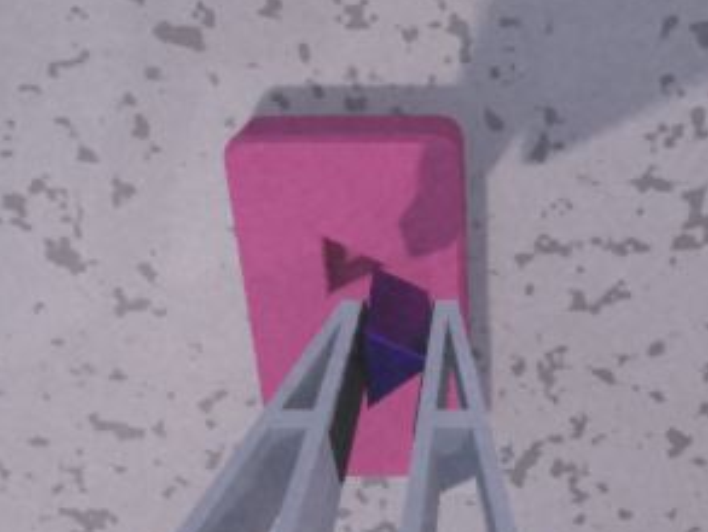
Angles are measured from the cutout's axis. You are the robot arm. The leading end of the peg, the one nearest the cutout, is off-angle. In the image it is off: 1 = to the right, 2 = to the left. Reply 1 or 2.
2

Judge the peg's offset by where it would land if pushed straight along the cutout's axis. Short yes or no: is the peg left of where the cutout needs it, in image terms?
No

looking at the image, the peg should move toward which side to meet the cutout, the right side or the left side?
the left side

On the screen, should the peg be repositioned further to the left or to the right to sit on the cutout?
It should be repositioned further to the left.

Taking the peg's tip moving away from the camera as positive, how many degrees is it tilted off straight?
20°

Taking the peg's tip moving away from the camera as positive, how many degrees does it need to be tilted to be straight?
-20°

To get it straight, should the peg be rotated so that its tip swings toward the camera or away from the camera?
Toward the camera
